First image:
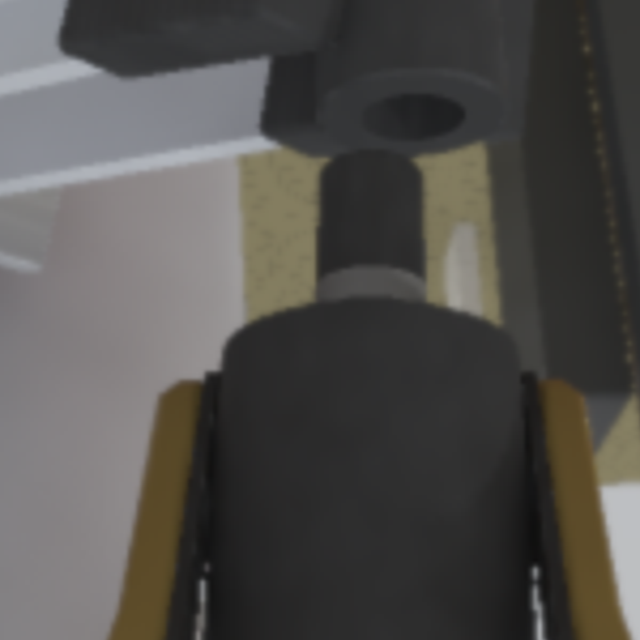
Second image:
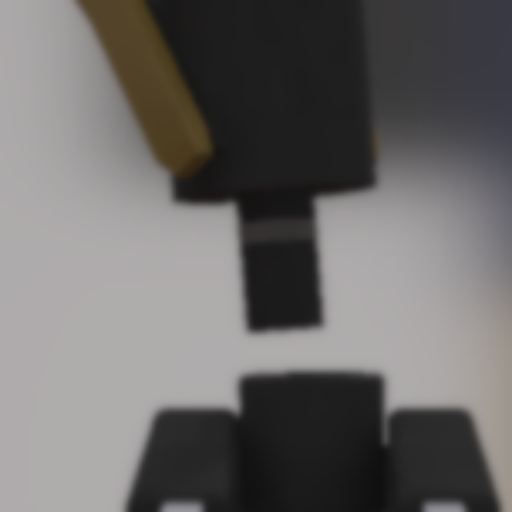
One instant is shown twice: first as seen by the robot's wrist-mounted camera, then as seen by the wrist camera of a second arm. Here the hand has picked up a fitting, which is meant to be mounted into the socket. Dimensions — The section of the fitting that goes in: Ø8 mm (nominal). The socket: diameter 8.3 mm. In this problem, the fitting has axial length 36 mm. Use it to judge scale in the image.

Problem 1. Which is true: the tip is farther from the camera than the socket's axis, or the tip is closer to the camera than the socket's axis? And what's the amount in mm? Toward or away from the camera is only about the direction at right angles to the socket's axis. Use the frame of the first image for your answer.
closer, 0.6 mm
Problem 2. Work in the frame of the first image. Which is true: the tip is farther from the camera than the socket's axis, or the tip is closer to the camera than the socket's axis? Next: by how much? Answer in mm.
closer, 0.6 mm
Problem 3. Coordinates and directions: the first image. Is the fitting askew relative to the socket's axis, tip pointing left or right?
right
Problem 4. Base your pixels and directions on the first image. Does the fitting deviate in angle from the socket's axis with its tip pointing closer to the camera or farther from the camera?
farther
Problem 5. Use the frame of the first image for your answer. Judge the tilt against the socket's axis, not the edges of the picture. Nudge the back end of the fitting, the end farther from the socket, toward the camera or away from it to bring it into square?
Away from it
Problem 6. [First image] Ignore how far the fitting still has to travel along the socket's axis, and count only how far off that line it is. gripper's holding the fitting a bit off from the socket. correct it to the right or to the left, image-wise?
to the right
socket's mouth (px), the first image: (412, 118)
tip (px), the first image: (371, 173)
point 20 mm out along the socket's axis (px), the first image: (428, 388)
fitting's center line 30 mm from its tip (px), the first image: (369, 631)
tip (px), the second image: (285, 330)
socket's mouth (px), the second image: (311, 374)
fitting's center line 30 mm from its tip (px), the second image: (262, 28)
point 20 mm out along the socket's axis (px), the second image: (309, 177)
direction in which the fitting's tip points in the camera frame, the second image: [0.08, 0.99, 0.11]
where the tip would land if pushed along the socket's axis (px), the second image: (286, 375)
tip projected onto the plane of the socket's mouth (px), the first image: (369, 116)
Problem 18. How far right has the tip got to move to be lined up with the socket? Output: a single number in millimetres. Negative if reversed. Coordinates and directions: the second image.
2.6
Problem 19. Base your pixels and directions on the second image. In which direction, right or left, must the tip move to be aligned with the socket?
right
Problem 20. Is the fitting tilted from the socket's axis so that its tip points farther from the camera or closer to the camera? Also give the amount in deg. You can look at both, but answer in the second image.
0°
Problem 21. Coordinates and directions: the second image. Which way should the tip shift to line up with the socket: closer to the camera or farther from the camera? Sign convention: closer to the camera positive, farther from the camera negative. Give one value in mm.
-2.2
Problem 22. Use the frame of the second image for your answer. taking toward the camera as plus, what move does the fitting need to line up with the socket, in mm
-2.2 mm
